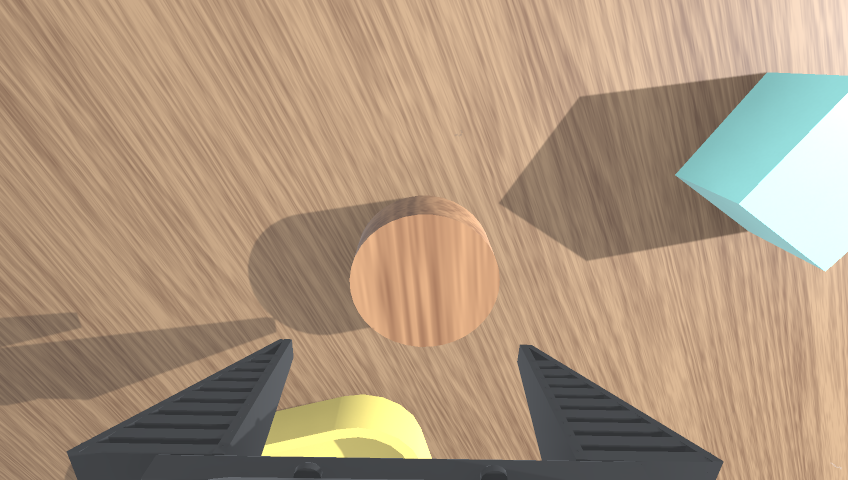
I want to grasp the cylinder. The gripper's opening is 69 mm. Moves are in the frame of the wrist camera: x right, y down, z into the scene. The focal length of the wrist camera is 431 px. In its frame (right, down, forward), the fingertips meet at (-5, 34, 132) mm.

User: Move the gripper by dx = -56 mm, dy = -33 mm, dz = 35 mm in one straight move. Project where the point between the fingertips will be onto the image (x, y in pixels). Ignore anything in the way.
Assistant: (265, 243)

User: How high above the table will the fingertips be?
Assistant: -1 mm

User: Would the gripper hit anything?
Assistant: Yes

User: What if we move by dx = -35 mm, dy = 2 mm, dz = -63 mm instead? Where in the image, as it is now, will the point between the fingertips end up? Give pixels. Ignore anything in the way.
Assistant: (173, 462)

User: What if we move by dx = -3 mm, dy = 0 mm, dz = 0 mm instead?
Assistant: (395, 350)

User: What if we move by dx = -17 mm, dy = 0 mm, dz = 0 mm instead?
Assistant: (351, 350)

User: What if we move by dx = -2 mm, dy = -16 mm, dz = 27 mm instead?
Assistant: (403, 289)

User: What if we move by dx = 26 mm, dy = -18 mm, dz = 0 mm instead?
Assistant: (491, 290)

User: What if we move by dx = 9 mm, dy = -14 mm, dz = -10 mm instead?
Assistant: (436, 309)

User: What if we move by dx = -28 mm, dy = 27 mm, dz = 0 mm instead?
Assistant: (313, 440)
